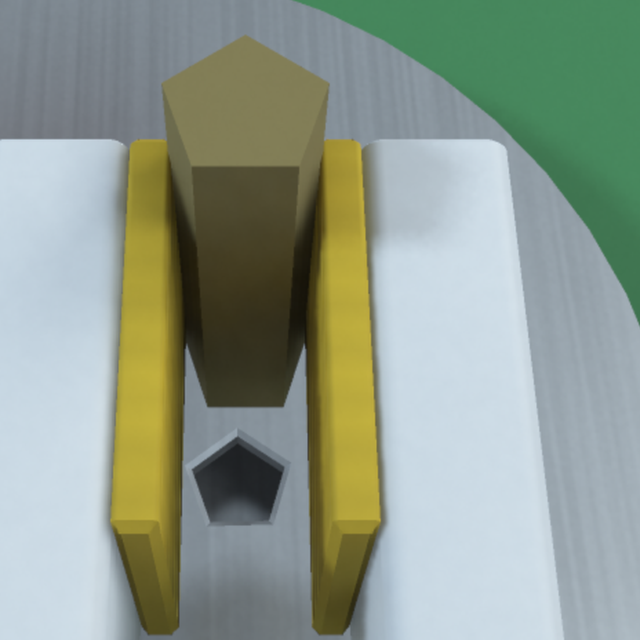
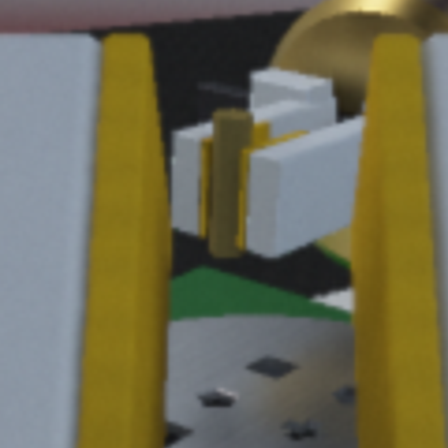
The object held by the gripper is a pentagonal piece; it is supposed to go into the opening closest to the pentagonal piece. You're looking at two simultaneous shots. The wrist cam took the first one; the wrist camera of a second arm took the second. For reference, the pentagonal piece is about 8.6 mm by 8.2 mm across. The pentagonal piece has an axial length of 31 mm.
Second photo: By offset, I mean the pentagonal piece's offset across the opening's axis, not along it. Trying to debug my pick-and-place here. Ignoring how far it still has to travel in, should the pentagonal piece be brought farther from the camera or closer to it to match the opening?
Closer
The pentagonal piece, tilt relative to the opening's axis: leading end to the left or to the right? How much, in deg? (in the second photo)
0 degrees
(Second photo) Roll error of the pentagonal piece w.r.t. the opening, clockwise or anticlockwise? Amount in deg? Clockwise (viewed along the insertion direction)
Clockwise, 2 degrees
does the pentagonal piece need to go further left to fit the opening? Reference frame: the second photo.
yes
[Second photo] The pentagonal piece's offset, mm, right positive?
1.1 mm
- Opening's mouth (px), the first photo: (238,480)
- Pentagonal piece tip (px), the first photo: (245,360)
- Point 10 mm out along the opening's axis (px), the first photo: (238,443)
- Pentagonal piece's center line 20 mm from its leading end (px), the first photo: (245,219)
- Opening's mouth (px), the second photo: (217,398)
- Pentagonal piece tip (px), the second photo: (227,252)
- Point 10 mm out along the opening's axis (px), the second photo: (218,357)
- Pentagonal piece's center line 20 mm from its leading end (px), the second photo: (231,165)
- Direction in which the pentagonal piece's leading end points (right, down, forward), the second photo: [-0.04, 0.96, 0.28]
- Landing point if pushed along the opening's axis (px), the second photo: (222,393)
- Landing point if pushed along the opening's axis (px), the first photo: (245,508)
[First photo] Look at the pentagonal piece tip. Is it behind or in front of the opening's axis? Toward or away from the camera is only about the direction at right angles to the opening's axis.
In front
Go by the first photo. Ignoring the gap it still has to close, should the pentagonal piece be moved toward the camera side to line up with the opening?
No
